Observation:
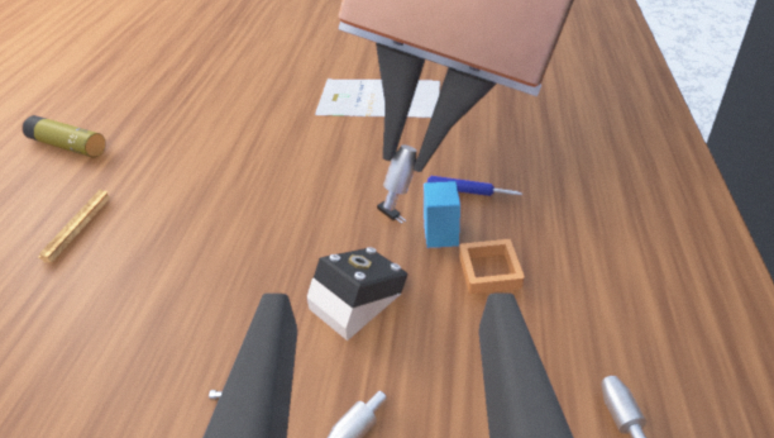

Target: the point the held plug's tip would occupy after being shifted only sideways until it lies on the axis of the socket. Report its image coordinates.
(380, 201)
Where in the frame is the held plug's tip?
(388, 208)
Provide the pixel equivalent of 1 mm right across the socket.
1.9
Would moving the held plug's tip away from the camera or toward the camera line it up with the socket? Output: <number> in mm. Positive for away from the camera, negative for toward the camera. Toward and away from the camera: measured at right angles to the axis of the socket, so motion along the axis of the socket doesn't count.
6.6
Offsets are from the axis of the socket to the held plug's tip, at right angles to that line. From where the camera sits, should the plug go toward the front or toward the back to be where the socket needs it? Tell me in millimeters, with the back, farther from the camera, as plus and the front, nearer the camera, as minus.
+6.6 mm
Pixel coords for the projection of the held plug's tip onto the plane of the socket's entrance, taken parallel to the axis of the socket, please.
(367, 269)
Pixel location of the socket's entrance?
(360, 260)
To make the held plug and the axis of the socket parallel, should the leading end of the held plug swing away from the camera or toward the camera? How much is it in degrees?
toward, 2°
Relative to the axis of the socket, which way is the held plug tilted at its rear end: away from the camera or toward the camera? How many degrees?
toward, 2°
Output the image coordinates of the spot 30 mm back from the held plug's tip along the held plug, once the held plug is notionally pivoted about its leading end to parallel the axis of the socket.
(407, 152)
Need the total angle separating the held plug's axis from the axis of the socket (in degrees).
2°
